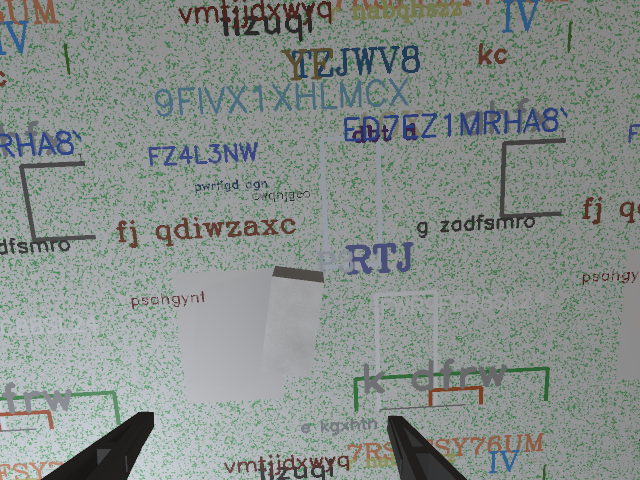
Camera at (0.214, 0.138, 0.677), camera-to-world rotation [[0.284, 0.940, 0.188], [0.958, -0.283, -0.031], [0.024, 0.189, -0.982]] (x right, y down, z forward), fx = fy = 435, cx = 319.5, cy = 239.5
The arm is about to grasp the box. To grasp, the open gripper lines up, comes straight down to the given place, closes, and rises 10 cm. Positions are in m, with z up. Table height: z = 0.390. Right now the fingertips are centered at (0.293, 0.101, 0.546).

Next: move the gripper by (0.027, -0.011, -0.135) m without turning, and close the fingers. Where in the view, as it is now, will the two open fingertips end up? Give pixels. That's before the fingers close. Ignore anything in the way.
(225, 335) and (344, 337)

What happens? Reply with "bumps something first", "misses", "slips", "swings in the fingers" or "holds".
holds

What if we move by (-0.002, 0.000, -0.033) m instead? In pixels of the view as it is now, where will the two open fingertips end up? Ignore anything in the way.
(181, 366) and (371, 369)

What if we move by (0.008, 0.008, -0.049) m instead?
(217, 364) and (390, 367)

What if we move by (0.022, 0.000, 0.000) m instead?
(176, 475) and (403, 478)

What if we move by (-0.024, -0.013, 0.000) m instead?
(88, 366) and (329, 370)

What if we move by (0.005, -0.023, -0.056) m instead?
(153, 369) and (321, 372)

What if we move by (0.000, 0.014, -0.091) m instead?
(239, 310) and (383, 313)

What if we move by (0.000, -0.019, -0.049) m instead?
(152, 364) and (327, 368)

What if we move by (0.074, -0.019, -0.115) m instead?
(232, 420) and (355, 422)
